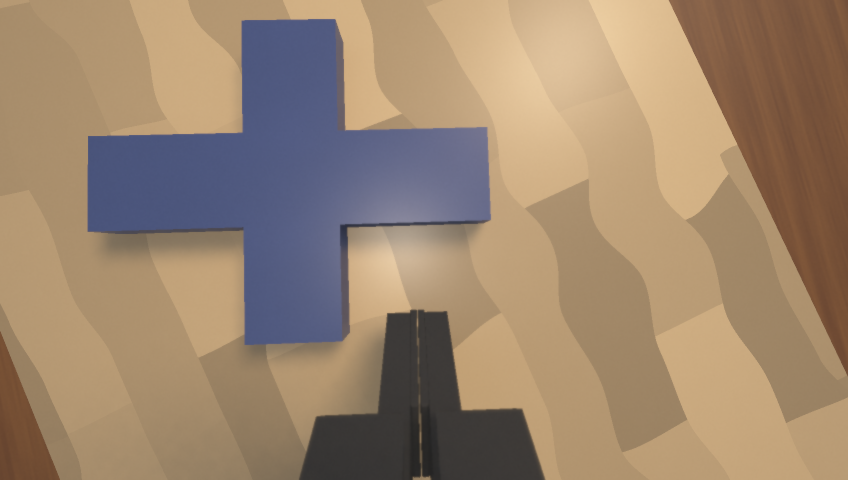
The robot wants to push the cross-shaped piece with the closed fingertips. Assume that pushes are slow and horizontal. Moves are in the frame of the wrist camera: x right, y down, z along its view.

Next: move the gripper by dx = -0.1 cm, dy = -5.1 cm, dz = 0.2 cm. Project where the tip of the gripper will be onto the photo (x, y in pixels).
(414, 168)

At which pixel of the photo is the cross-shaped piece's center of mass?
(297, 182)

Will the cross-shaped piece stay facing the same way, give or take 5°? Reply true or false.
false
